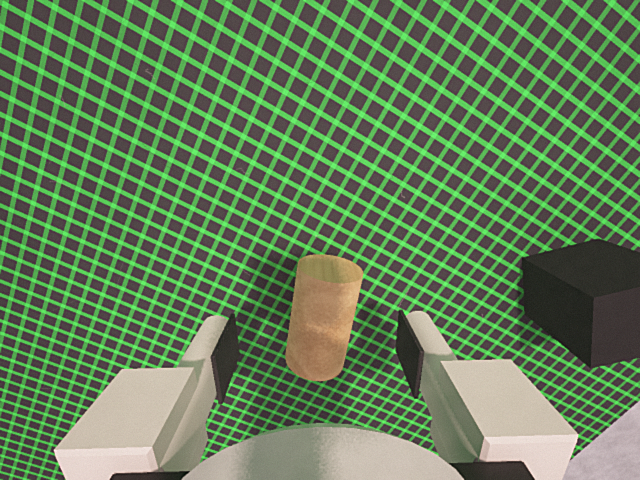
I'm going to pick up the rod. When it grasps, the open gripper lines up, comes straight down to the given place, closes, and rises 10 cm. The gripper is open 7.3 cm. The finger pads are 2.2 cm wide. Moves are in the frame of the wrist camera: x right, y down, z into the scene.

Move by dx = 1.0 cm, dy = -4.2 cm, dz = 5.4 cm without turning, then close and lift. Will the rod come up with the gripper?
No
